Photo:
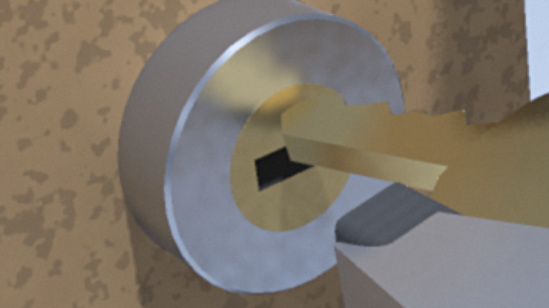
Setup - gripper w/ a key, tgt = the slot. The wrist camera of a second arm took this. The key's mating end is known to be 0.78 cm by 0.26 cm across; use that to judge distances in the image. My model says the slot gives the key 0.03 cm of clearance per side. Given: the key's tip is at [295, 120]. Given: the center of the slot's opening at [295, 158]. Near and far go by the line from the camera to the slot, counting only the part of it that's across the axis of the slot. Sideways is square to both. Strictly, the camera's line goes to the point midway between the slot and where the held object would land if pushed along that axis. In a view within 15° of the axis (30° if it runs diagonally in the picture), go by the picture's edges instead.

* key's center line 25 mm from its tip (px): [522, 161]
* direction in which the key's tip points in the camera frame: [-0.67, -0.07, 0.74]
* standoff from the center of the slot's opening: 1 mm
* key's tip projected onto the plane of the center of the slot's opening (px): [290, 117]

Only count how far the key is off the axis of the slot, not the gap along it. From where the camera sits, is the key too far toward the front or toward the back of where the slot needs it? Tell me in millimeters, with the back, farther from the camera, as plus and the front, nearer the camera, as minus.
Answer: -3 mm

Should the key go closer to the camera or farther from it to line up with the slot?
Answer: Farther

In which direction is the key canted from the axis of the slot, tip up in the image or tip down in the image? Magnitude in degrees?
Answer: down, 11 degrees

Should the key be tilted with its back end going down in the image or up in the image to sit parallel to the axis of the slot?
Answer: down

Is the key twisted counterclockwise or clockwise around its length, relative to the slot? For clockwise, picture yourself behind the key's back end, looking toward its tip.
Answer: counterclockwise

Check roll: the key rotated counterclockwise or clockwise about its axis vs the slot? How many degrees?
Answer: counterclockwise, 7 degrees
